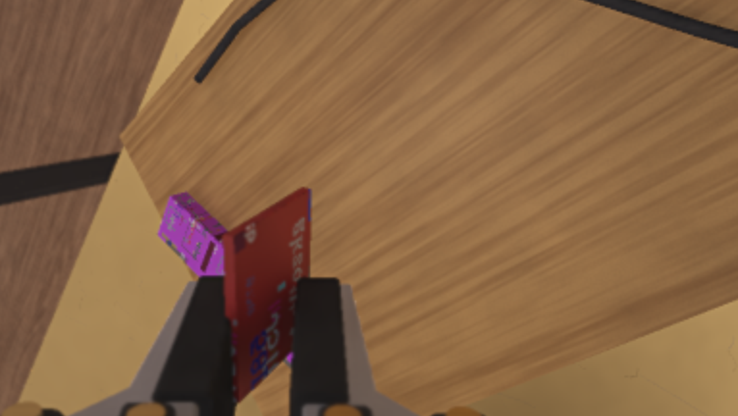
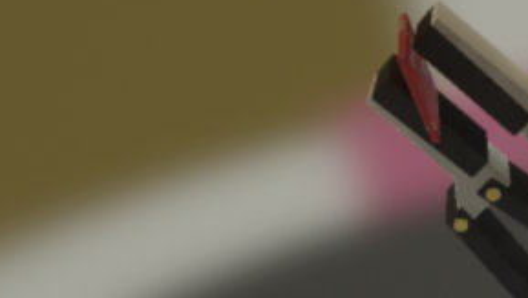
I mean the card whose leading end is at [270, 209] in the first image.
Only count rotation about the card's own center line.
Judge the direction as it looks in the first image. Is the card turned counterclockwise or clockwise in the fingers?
clockwise
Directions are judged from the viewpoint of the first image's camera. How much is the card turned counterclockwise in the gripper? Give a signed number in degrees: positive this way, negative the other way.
-29.7
